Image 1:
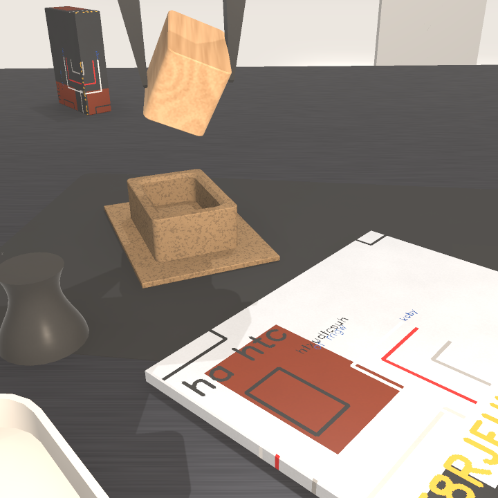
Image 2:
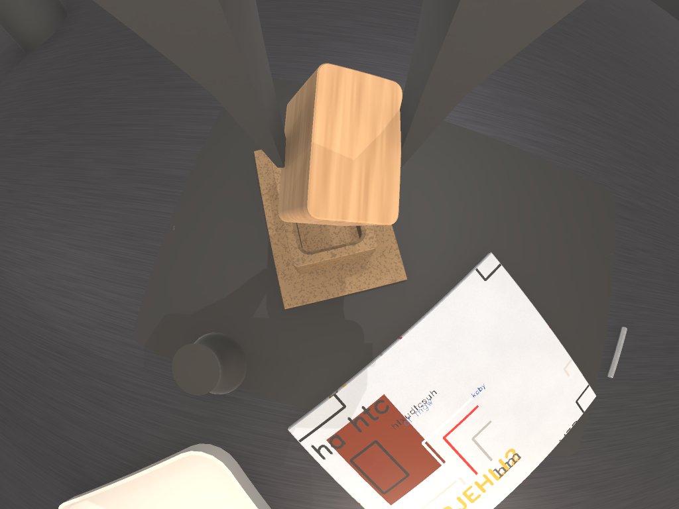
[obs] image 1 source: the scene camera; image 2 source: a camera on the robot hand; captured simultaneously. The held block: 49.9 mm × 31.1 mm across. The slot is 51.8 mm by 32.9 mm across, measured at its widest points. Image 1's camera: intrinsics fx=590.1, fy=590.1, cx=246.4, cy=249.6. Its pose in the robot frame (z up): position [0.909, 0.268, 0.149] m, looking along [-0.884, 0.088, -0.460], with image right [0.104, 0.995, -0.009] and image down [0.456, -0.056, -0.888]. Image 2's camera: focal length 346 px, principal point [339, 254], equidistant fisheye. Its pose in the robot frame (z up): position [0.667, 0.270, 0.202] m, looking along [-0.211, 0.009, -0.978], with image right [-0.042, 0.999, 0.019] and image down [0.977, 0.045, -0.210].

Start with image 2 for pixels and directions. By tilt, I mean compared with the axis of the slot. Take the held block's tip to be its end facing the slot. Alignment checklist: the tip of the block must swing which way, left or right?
right
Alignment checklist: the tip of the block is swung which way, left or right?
left
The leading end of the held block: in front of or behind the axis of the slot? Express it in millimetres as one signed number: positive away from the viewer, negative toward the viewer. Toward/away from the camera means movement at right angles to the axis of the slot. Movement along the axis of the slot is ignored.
-3
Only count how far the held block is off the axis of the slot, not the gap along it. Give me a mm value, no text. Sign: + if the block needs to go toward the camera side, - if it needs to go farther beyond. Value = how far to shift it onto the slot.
-3
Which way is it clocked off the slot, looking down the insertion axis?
Clockwise
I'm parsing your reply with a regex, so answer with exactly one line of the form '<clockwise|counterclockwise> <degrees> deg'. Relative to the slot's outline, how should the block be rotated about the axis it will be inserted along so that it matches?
counterclockwise 14 deg
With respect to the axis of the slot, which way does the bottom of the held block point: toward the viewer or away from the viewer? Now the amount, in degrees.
away, 18°
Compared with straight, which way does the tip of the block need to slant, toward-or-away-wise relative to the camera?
Toward the camera
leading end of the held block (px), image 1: [173, 103]
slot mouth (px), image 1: [179, 191]
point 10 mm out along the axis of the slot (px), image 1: [177, 174]
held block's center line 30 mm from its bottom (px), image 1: [194, 51]
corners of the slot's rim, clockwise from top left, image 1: [139, 180], [193, 173], [222, 203], [162, 213]
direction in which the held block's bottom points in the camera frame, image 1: [-0.41, 0.70, 0.58]
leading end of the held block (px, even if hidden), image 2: [319, 162]
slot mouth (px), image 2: [322, 200]
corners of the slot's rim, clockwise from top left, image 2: [283, 165], [340, 153], [364, 238], [302, 252]
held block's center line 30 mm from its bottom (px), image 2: [351, 146]
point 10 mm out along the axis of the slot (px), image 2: [321, 193]
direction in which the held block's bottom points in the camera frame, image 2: [-0.40, -0.07, 0.91]
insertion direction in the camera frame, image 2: [-0.02, 0.21, 0.98]
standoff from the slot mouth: 50 mm
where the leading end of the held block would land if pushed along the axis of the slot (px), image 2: [322, 205]
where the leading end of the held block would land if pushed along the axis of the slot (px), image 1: [179, 193]
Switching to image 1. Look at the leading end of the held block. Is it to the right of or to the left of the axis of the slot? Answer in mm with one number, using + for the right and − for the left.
0
